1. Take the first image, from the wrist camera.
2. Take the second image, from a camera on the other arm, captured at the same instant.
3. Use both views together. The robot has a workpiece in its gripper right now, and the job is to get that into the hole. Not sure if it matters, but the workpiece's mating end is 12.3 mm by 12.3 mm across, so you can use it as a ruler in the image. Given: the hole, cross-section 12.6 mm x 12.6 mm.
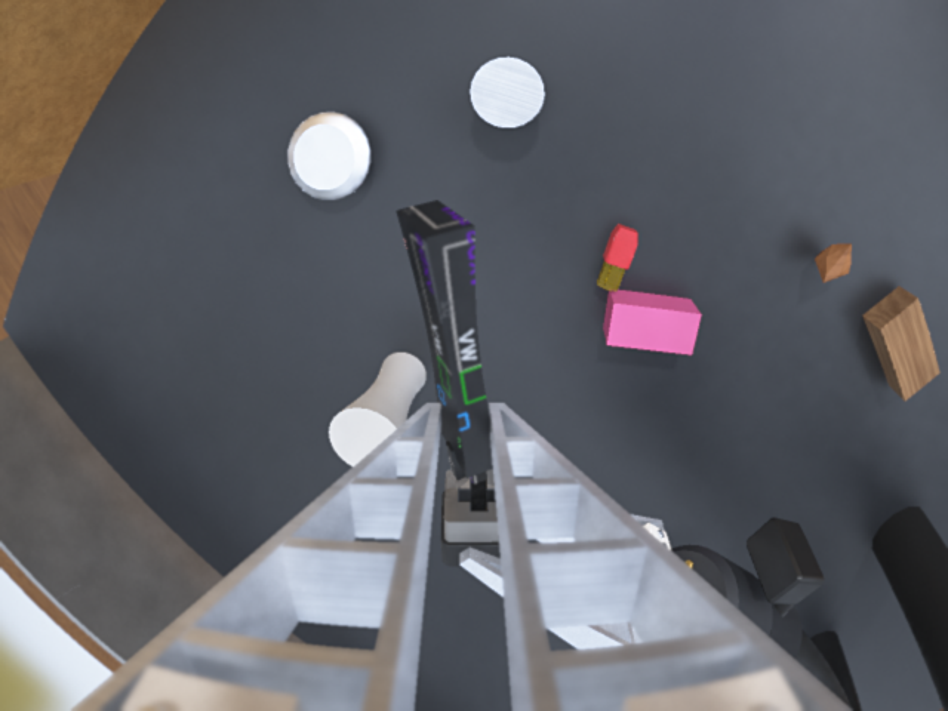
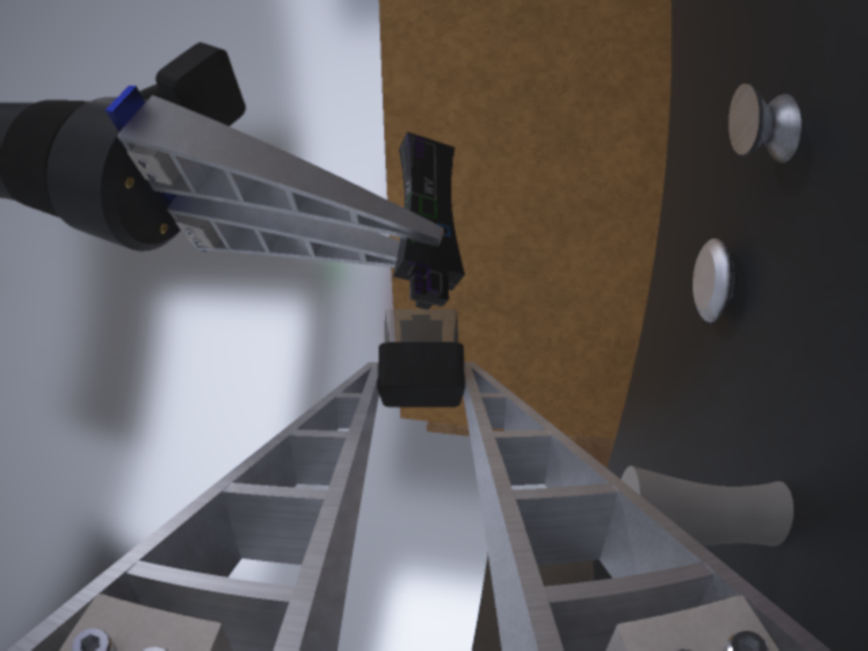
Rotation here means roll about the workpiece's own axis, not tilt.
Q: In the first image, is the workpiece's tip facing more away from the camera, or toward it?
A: away
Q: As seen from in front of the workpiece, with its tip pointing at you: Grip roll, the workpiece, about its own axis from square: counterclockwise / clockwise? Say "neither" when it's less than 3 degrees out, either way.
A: clockwise
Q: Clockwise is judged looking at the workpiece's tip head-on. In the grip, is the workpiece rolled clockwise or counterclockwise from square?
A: clockwise
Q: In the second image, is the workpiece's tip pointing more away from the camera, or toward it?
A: toward
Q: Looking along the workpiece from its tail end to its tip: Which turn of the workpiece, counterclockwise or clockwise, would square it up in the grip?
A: clockwise
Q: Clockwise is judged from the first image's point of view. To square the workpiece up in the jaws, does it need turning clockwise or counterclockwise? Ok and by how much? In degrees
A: 23 degrees clockwise
